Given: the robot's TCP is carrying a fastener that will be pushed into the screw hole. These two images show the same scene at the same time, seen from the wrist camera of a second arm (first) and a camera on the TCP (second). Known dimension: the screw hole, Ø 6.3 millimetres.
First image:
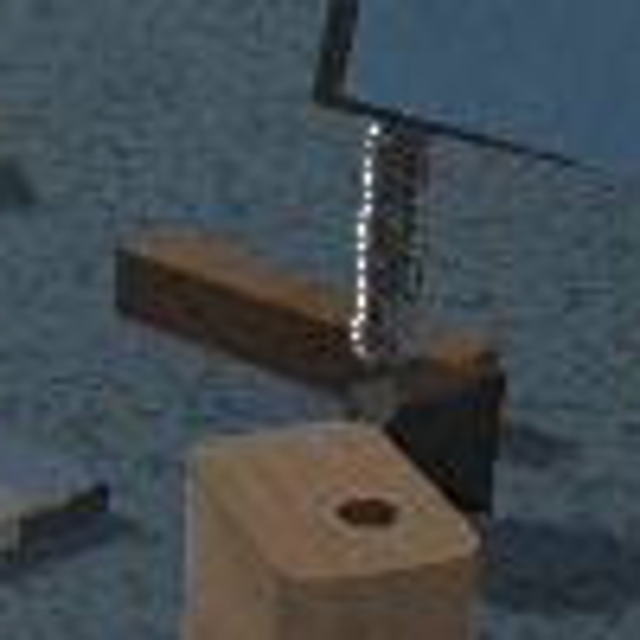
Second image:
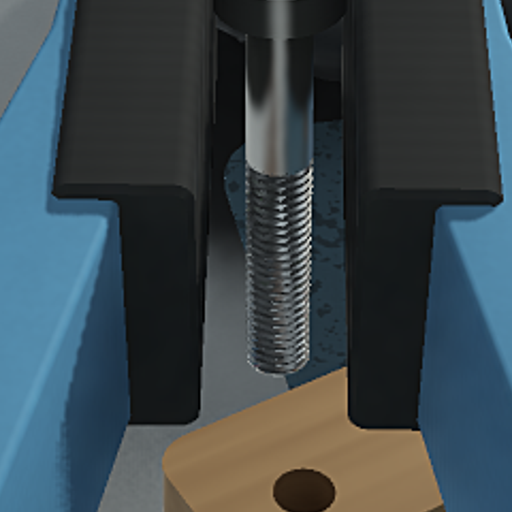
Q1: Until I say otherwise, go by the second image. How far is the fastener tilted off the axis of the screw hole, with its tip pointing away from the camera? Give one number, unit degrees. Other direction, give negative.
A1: 0.0

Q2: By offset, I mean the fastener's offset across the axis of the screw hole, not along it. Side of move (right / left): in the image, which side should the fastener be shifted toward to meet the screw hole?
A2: Right

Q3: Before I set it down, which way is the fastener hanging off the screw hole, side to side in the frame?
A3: Left

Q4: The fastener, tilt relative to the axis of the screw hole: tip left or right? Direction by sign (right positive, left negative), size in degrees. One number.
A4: 0.5

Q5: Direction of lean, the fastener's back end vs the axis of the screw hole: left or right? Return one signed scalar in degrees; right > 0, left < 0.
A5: -0.5

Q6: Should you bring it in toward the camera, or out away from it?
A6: Out away from it

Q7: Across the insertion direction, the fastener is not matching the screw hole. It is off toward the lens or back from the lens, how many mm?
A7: Toward the lens, 1 mm.
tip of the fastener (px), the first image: [385, 350]
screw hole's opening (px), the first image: [369, 513]
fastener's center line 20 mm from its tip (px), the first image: [400, 141]
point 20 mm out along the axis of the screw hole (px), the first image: [382, 323]
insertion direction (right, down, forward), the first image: [-0.04, 0.83, 0.56]
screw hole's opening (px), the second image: [304, 491]
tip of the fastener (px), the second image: [277, 356]
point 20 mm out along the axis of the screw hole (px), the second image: [308, 340]
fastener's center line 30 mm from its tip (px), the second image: [279, 95]
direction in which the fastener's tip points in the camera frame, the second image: [0.01, 0.84, 0.54]
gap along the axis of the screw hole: 1.9 cm
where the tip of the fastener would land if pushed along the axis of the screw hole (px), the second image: [275, 497]
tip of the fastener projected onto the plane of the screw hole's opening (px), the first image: [372, 527]
